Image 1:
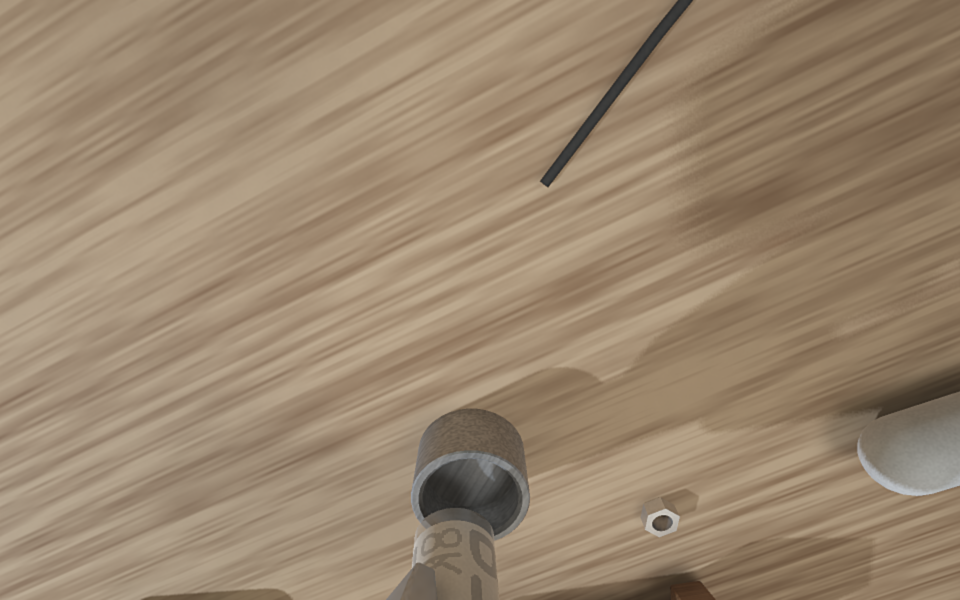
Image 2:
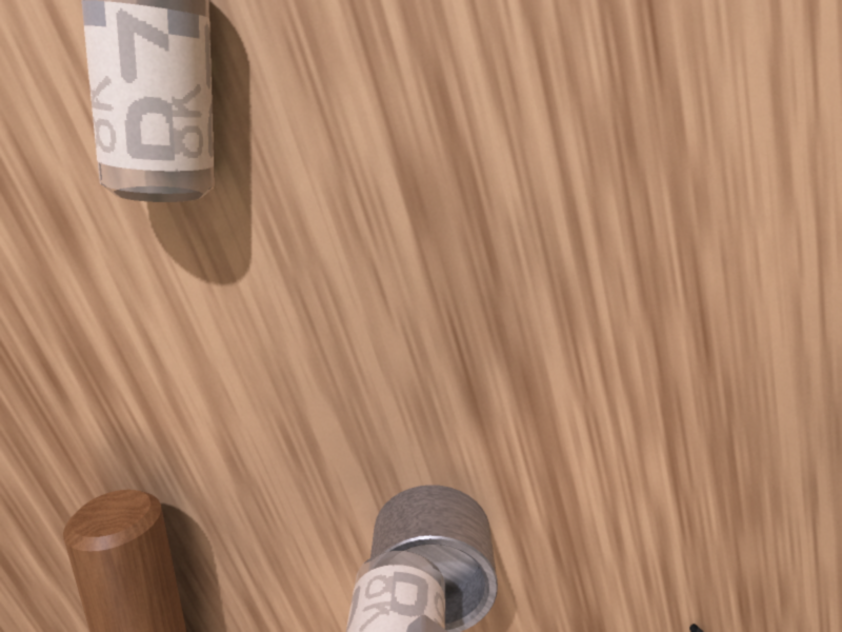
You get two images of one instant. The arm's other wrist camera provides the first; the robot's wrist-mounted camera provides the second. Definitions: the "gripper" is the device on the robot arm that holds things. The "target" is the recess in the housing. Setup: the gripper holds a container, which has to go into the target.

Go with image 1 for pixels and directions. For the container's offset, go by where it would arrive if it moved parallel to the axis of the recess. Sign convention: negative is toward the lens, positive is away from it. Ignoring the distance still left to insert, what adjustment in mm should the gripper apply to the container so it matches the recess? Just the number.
-8.4
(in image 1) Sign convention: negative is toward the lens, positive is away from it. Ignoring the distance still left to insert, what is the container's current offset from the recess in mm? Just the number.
8.4
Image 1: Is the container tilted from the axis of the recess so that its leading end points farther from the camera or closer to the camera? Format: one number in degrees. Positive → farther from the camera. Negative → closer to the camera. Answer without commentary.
-1
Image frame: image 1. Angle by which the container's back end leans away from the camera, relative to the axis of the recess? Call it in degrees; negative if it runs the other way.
+1
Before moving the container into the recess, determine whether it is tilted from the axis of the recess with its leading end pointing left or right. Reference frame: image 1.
Left
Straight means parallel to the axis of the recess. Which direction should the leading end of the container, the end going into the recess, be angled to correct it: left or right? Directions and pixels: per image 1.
right
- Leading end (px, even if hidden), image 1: (454, 532)
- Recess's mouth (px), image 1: (470, 500)
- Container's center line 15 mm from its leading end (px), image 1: (454, 583)
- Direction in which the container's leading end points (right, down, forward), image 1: [-0.04, -0.38, 0.92]
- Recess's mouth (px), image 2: (432, 589)
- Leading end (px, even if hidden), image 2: (400, 578)
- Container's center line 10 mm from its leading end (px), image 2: (397, 615)
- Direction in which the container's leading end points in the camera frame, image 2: [0.04, -0.39, 0.92]
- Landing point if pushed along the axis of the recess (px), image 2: (401, 570)
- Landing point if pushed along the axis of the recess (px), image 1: (454, 525)
